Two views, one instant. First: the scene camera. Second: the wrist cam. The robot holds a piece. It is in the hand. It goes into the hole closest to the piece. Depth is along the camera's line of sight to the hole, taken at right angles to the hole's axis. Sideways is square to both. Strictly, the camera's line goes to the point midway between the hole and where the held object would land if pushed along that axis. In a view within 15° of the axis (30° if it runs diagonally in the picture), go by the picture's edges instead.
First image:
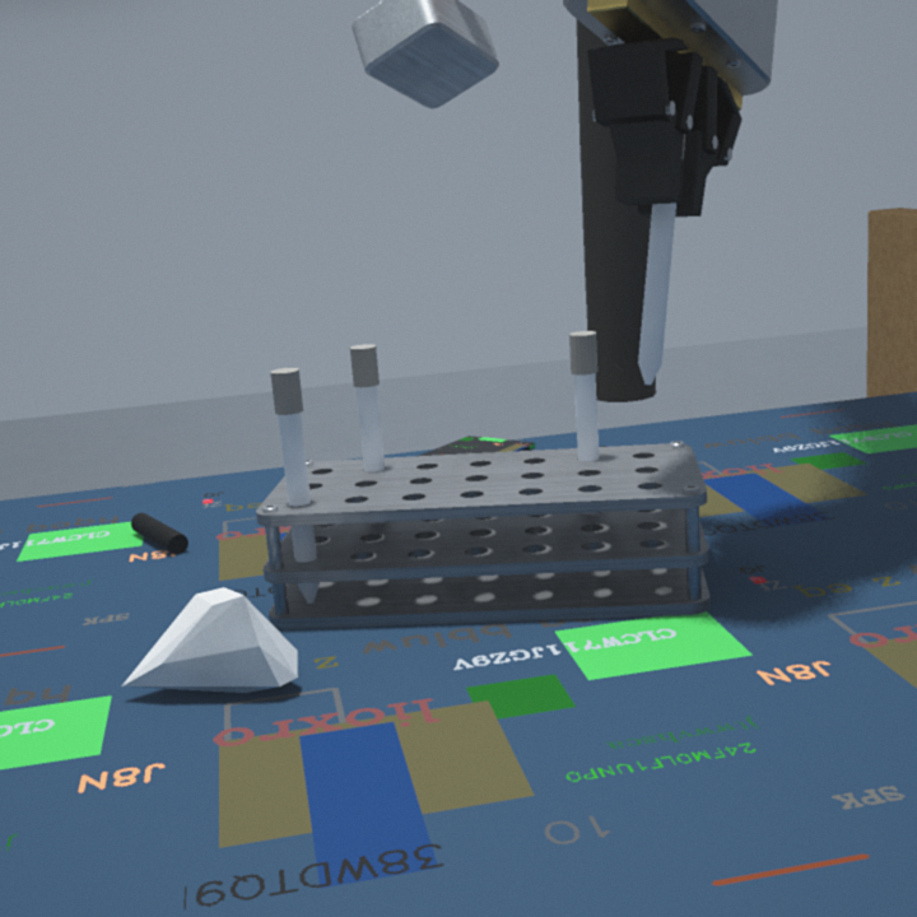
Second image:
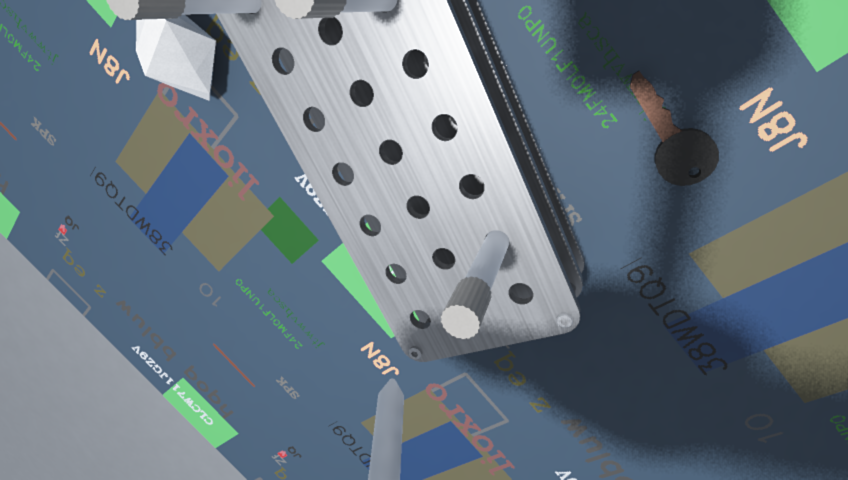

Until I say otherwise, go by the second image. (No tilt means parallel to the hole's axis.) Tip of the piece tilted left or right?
Left

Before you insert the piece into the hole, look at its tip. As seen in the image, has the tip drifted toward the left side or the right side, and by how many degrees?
The left side, 17 degrees

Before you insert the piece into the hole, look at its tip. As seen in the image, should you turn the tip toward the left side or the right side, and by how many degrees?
The right side, 17 degrees

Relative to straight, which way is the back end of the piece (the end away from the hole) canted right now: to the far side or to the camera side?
Camera side

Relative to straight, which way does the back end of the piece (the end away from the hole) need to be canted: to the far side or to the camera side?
Far side

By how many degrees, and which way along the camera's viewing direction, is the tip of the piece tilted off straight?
8° away from the camera

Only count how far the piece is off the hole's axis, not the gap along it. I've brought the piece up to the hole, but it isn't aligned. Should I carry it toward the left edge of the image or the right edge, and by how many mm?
The left edge, 2 mm

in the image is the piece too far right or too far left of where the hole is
too far right

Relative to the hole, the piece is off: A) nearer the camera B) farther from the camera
A

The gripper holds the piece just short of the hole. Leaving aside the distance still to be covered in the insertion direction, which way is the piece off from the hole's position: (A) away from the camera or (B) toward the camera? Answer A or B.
B
